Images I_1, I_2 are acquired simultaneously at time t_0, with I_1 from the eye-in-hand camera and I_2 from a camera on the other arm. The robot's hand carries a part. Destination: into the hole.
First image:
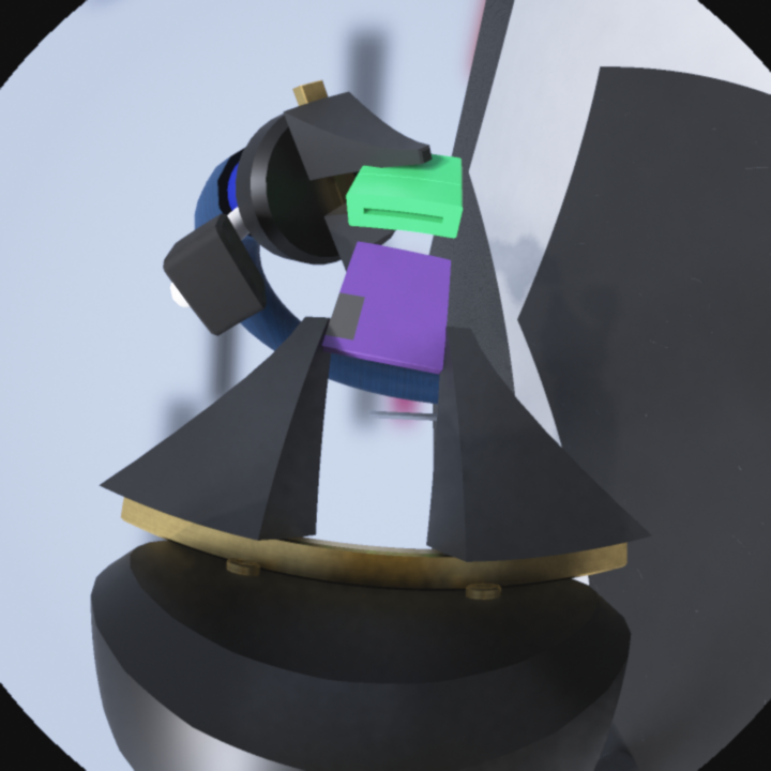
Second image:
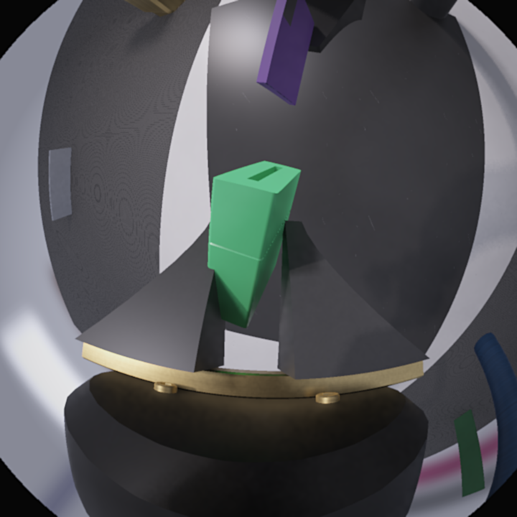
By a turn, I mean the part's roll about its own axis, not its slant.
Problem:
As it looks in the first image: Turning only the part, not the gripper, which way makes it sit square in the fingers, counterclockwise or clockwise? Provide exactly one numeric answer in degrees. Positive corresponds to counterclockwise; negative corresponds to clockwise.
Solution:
5.4
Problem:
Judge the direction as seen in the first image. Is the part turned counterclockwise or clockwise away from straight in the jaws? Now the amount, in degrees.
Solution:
5.4° clockwise
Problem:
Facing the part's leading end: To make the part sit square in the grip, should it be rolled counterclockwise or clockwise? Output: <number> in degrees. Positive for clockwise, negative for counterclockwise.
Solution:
5.4
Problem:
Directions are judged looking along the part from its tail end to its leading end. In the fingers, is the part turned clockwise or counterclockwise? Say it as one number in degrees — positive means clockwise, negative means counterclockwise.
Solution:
5.4
